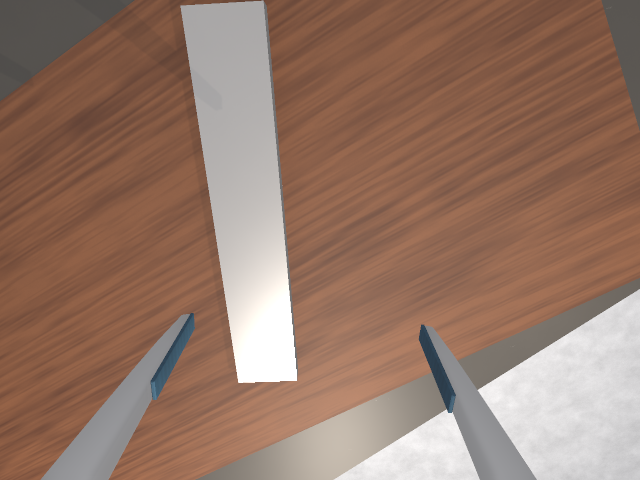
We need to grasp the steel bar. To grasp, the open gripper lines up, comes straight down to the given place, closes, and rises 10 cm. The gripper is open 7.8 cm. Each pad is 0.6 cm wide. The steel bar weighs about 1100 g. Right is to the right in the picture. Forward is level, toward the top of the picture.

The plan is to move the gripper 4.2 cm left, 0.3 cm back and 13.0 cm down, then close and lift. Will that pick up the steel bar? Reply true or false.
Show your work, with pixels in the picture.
Open fingertips: [190, 217] and [308, 223]
Their height above the table: 0.5 cm
Way in: clear.
The fingers overlap it by 0.8 cm from their tips.
Width at the pads: 4.4 cm
Once gripped, the pads press on it about 5° from head-on.
Weight: about 1100 g
Center of mass: [250, 221], 0.2 cm horizontally from the middle of where it's gripped
The pads can hold that.
Answer: true

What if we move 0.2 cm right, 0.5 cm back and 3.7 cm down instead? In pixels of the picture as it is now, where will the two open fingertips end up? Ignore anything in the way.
[225, 284] and [402, 293]

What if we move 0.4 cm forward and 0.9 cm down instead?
[200, 297] and [414, 307]
